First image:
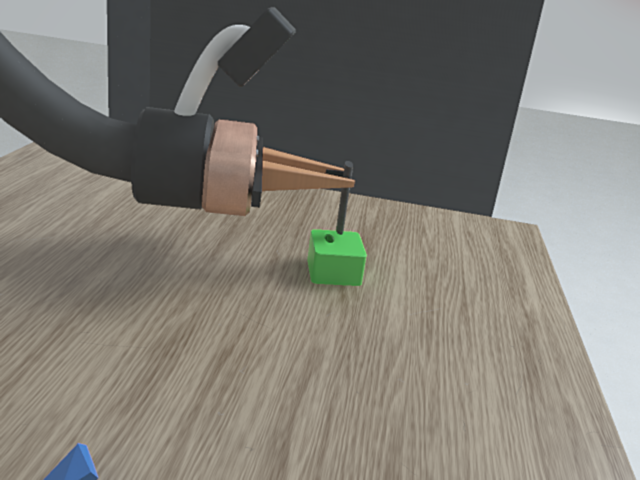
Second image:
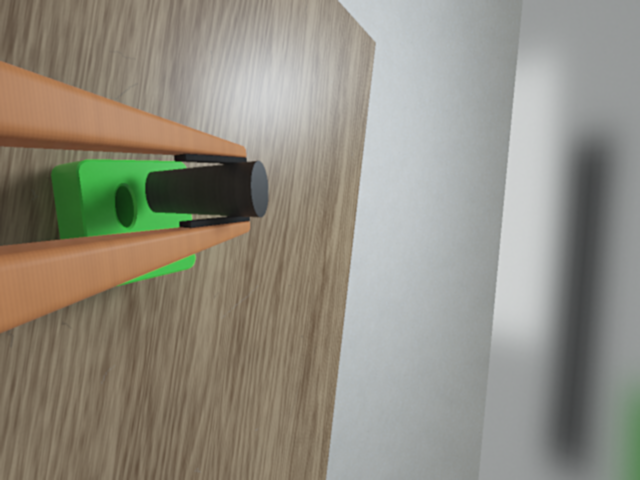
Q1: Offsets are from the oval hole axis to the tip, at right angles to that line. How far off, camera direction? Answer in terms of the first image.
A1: 6 mm too far from the camera.
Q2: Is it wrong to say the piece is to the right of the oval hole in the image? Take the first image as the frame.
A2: No
